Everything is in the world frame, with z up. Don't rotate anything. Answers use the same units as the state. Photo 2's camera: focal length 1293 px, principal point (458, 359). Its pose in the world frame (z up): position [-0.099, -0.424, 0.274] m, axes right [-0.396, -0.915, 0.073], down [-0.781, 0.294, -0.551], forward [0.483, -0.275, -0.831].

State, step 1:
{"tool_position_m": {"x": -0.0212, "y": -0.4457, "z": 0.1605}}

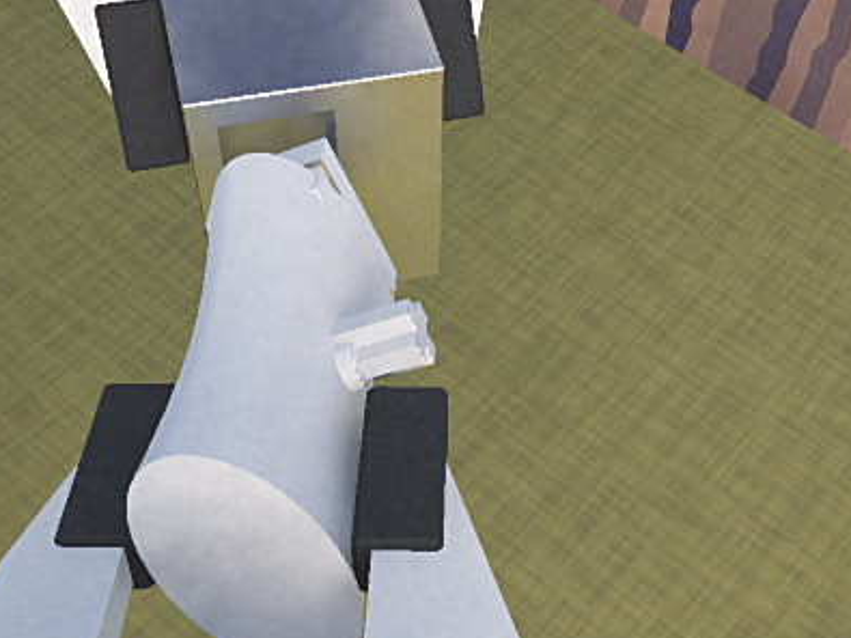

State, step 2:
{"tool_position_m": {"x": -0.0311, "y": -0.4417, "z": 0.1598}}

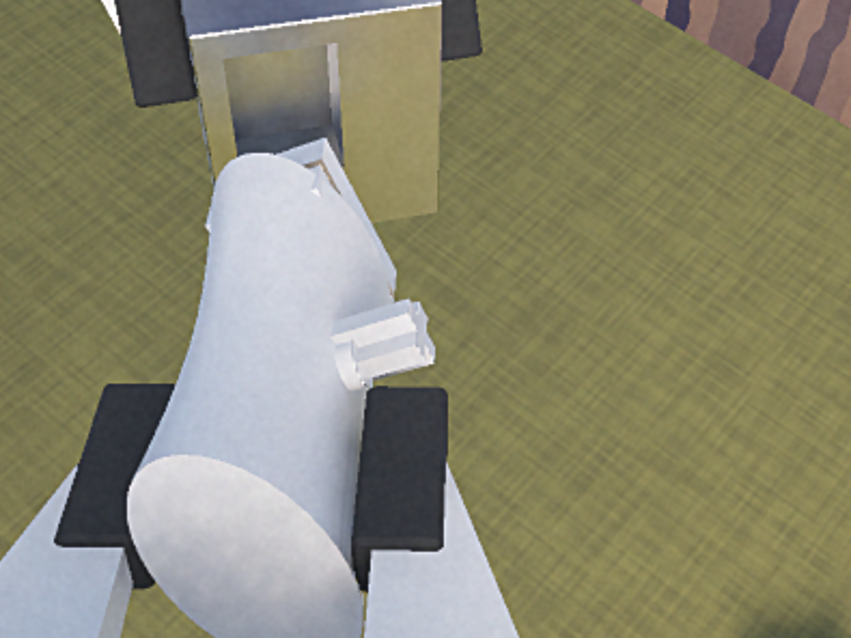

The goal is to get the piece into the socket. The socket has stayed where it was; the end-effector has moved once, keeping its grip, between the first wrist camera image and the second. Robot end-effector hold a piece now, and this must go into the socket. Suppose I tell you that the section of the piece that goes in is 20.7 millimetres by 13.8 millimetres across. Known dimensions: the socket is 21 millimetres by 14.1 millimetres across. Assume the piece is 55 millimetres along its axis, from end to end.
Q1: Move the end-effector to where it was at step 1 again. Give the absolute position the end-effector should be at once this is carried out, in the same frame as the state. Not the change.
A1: {"x": -0.0212, "y": -0.4457, "z": 0.1605}
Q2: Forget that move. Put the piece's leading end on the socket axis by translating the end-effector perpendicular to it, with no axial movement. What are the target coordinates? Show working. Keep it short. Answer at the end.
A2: Now at {"x": -0.0311, "y": -0.4417, "z": 0.1598}
Move by {"x": 0.0002, "y": 0.0000, "z": 0.0020}
x: -0.0311 + 0.0002 = -0.0309
y: -0.4417 + 0.0000 = -0.4417
z: 0.1598 + 0.0020 = 0.1618
Answer: {"x": -0.0309, "y": -0.4417, "z": 0.1618}
